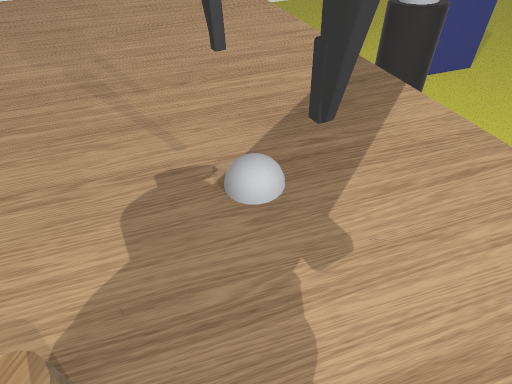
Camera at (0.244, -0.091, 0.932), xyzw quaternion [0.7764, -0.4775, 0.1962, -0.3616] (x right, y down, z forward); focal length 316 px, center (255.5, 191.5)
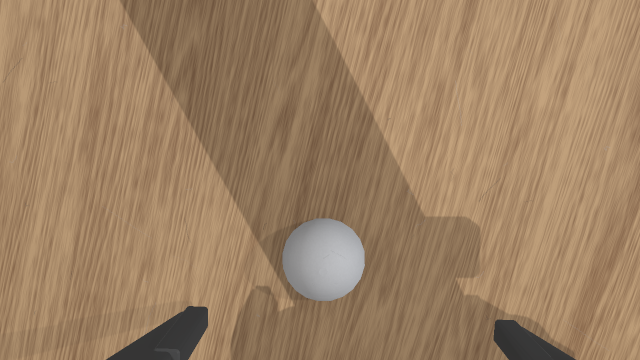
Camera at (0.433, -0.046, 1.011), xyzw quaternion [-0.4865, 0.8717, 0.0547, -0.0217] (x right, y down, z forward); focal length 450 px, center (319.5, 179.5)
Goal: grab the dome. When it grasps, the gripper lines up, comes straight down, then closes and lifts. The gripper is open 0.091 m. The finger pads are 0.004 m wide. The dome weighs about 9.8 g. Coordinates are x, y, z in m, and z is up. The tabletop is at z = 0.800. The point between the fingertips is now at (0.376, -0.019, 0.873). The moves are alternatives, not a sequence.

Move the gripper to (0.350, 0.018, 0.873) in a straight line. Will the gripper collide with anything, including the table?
No.

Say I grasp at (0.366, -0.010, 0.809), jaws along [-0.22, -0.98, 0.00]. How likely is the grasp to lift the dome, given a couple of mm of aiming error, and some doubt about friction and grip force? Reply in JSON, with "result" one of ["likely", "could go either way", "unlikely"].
{"result": "unlikely"}

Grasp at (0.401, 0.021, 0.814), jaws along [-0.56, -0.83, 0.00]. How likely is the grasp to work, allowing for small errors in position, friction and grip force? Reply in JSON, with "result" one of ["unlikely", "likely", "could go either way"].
{"result": "unlikely"}

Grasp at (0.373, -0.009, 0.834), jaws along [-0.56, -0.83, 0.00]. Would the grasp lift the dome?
No

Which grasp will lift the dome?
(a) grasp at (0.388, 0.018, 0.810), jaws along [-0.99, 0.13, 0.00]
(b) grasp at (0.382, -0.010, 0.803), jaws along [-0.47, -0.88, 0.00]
(b)

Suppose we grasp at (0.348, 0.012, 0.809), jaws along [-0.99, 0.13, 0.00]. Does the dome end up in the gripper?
No.

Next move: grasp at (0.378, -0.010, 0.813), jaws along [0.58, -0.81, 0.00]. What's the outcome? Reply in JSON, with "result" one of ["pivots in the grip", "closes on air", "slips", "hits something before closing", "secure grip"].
{"result": "slips"}

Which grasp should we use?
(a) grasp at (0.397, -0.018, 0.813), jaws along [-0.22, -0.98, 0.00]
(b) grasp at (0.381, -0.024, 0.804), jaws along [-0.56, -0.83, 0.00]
(b)
